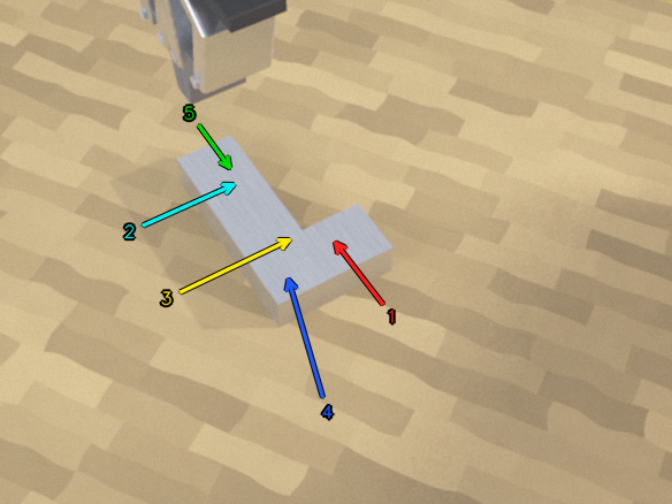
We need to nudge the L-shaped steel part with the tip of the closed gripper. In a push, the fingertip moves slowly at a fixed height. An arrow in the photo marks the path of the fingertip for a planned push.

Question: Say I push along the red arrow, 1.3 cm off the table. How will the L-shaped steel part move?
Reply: It slides, and turns counterclockwise by about 5° (seen from above).
